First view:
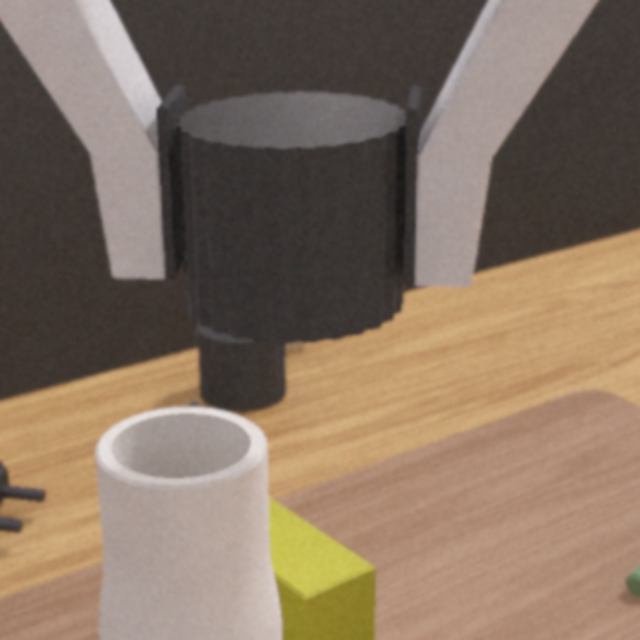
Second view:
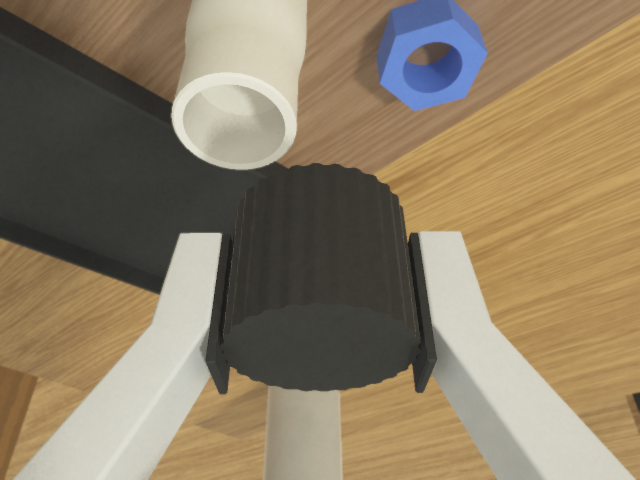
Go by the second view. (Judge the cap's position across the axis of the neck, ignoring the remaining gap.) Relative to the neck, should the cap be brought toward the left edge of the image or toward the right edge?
It should be brought toward the left edge.
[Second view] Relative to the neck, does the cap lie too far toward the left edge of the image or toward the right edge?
It lies too far toward the right edge.
